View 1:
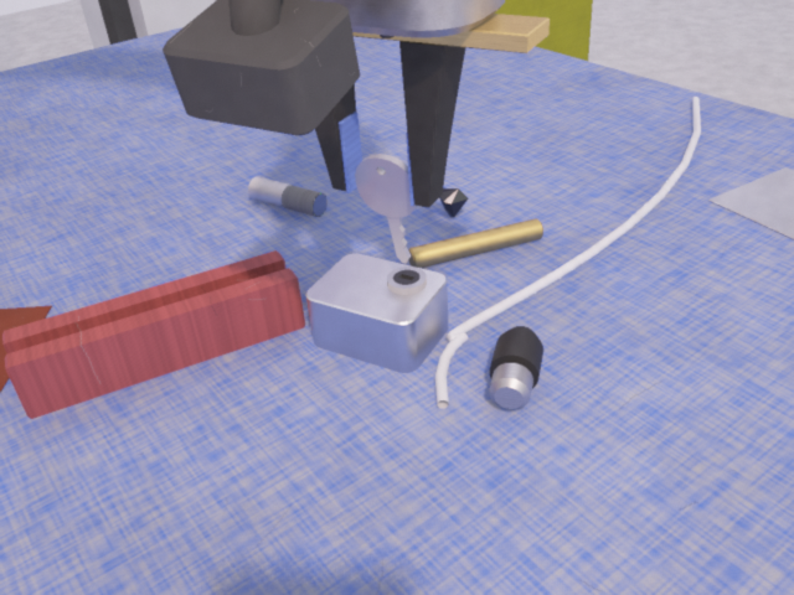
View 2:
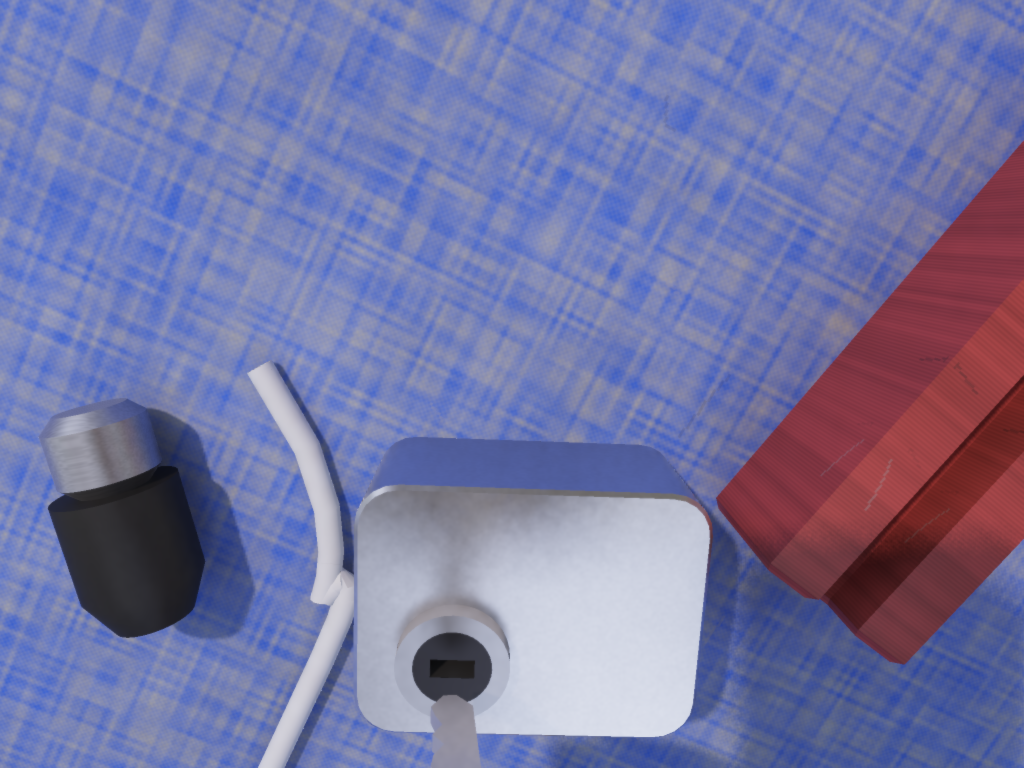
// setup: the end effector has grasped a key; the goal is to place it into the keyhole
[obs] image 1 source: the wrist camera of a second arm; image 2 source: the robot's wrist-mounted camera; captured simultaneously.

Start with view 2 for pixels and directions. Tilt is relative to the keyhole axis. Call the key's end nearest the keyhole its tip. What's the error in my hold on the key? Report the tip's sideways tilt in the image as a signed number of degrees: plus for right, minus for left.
-5°

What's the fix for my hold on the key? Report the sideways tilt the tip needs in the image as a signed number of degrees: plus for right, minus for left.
5°

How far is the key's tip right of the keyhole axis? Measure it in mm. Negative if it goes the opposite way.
0.1

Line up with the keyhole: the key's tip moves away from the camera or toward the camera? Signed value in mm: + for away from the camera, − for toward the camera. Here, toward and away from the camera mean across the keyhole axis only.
-0.2

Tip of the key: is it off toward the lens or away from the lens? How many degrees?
Away from the lens, 7°
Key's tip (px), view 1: [405, 261]
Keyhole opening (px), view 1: [406, 277]
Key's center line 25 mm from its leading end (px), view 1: [393, 213]
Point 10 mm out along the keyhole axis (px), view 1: [405, 257]
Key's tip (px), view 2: [449, 703]
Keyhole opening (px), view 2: [452, 668]
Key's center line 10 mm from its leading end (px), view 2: [452, 743]
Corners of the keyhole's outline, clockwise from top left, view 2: [429, 659], [474, 660], [474, 678], [429, 677]
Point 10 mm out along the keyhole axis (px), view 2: [448, 710]
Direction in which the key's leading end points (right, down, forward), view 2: [-0.12, -0.09, 0.99]
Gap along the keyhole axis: 8.0 mm
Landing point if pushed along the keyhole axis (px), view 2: [452, 670]
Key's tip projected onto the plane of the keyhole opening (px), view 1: [406, 277]
